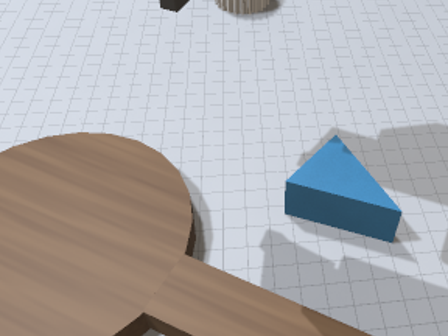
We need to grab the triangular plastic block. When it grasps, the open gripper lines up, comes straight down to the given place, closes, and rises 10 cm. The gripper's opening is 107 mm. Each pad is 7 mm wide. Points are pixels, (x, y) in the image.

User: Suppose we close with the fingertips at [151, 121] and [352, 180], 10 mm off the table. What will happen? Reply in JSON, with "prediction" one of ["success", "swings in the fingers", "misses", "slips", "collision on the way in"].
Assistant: {"prediction": "collision on the way in"}
